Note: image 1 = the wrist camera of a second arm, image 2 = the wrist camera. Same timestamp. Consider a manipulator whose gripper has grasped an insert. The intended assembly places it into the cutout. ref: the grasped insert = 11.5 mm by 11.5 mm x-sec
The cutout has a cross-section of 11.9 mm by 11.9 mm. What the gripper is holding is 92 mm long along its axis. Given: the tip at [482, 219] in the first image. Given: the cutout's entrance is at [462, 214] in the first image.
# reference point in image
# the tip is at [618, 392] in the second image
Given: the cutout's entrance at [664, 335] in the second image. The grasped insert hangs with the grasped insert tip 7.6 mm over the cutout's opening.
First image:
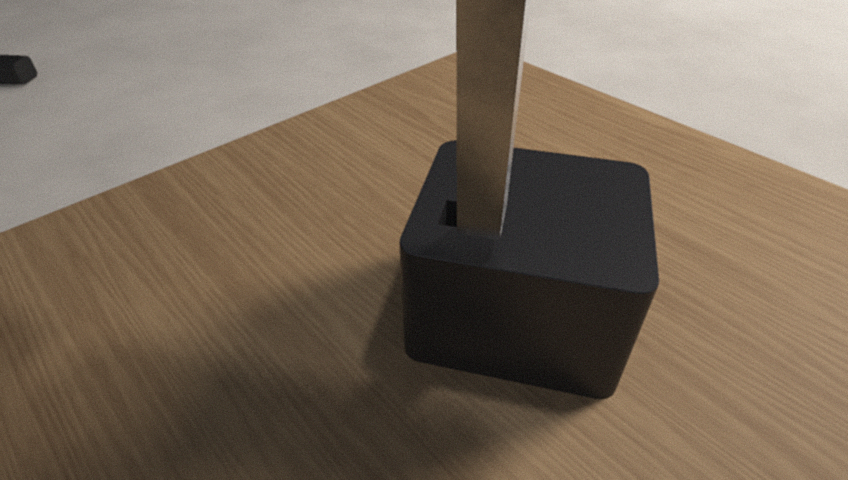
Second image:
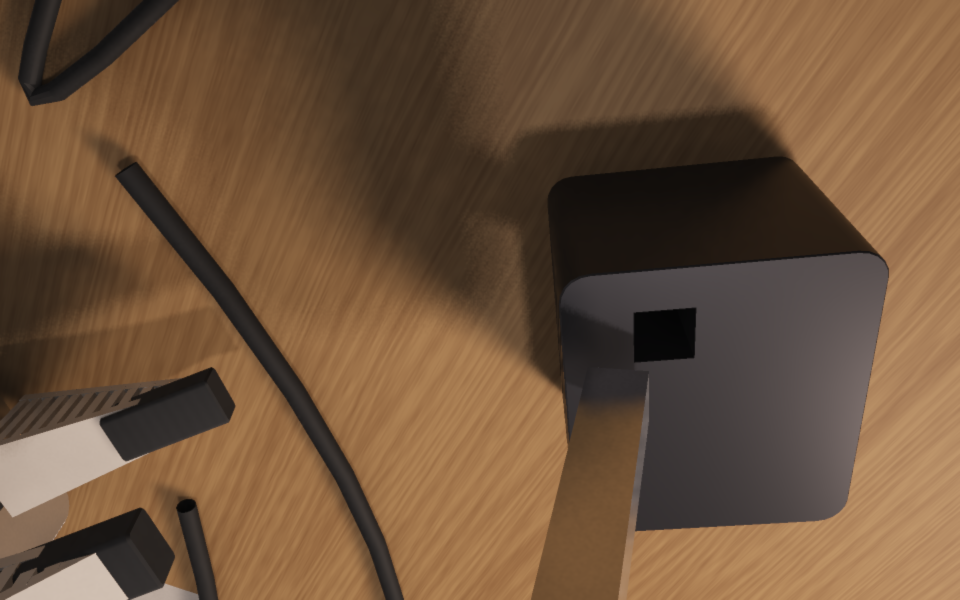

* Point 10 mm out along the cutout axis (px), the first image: [463, 187]
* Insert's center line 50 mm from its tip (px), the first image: [491, 66]
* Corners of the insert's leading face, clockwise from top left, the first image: [465, 200], [506, 206], [499, 240], [457, 233]
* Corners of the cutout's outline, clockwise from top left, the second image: [633, 312], [696, 307], [694, 358], [634, 362]
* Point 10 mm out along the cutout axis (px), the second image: [674, 365]
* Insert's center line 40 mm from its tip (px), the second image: [588, 560]
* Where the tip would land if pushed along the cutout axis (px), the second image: [614, 369]
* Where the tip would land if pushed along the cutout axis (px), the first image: [480, 240]
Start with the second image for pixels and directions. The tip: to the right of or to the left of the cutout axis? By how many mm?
Left, 11 mm
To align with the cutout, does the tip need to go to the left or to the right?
Right
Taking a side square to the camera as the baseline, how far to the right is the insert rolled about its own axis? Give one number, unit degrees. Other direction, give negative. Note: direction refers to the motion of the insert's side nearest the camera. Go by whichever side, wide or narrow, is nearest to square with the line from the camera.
-9.1
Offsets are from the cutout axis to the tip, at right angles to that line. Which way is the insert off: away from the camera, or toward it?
away
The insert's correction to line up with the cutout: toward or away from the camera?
Toward
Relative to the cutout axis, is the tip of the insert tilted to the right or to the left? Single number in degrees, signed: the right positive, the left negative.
13.6
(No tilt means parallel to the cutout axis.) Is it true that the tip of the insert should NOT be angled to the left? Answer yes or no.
no
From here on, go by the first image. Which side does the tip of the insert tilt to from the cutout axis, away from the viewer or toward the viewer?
Away
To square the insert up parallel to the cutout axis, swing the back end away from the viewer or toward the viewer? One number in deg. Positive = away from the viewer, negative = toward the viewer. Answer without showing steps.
13.6
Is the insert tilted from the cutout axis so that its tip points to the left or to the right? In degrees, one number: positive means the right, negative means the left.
1.2
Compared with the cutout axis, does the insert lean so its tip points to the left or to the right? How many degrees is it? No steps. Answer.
Right, 1.2 degrees
